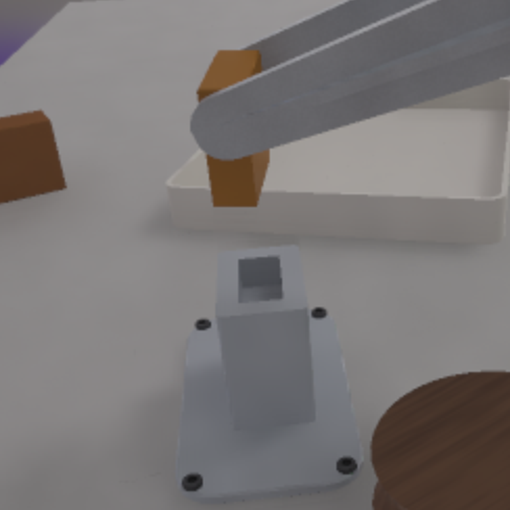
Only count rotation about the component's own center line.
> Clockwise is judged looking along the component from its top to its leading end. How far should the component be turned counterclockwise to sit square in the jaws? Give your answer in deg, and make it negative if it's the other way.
0.0

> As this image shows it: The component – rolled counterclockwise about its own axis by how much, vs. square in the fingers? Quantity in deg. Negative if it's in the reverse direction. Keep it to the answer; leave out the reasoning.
0.0
